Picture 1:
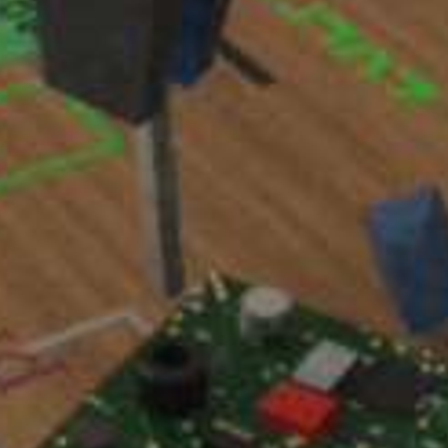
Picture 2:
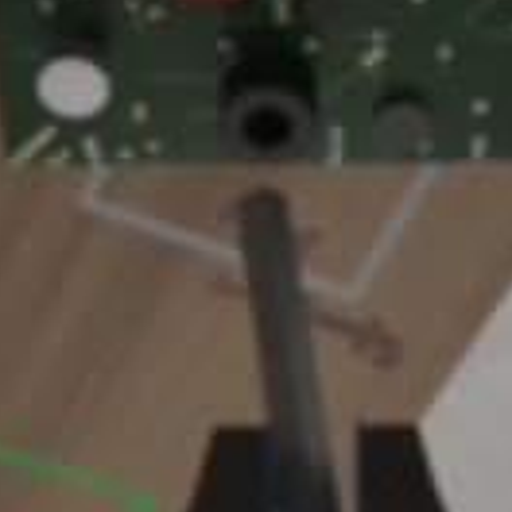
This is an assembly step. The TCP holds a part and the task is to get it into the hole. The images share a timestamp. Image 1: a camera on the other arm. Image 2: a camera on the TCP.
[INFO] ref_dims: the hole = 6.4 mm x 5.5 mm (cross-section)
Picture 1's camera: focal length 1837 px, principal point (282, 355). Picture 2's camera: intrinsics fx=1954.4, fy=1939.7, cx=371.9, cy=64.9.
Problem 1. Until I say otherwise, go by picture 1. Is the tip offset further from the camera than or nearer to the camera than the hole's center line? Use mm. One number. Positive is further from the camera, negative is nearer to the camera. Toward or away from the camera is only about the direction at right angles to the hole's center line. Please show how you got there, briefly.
Picture 1: tip at (168, 287), hole at (171, 356)
Picture 2: tip at (261, 205), hole at (267, 128)
Let g be the gap along the axis, d the offset away from picture 1's camera, and s the offset to the right in picture 1
s ≈ -0.7 mm
In picture 1 it looks 10.1 mm out along the axis: 0.76 g + 0.65 d = 10.1
In picture 2 it looks -0.4 mm across the axis (right is positive): -0.83 d - 0.56 s = -0.4
Solving: g = 12.5 mm, d = 1.0 mm
So: 1.0

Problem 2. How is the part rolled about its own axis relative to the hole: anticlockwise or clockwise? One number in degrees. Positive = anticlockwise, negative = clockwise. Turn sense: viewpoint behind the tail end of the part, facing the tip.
-5

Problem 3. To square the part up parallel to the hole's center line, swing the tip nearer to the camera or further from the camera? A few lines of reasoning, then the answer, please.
If it were straight, the part would be seen about 52° from end-on
It's seen about 46° from end-on
Its tail end leans 52 - 46 = 6° nearer to the camera, so its tip points further from the camera
So: Nearer
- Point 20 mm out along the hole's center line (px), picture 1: (173, 250)
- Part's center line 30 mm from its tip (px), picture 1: (154, 127)
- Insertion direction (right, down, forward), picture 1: [-0.05, 0.76, 0.65]
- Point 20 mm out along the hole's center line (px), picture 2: (264, 241)
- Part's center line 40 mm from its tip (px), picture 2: (305, 483)
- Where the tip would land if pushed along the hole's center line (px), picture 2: (263, 136)
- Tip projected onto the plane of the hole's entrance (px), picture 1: (167, 352)

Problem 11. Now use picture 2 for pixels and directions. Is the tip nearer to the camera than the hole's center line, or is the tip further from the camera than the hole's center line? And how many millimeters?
Further, 1.1 mm

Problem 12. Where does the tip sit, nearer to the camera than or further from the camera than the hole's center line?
Further
